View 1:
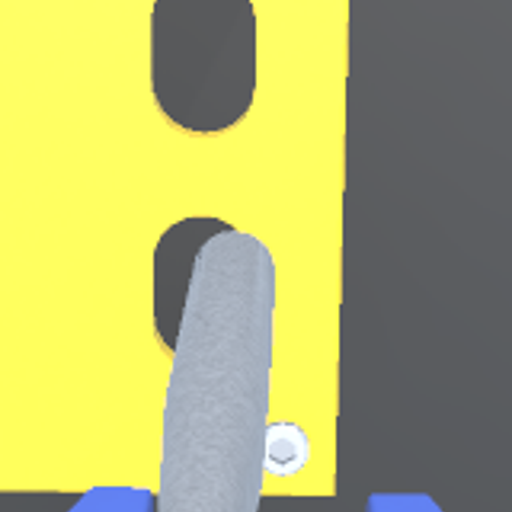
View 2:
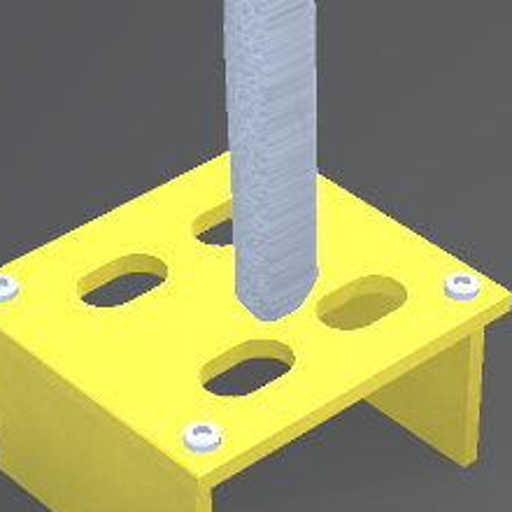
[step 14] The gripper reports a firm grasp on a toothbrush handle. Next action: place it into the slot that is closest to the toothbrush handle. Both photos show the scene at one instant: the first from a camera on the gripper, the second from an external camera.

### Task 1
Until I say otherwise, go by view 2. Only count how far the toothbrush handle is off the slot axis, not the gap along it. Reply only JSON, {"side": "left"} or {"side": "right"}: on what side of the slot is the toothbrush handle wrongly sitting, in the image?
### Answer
{"side": "right"}

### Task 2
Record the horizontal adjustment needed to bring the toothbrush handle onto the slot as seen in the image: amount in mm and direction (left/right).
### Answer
4.8 mm left

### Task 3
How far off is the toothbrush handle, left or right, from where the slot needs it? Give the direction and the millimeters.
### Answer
4.8 mm right

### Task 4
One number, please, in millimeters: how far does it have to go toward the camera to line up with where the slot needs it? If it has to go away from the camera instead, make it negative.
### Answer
-0.6 mm
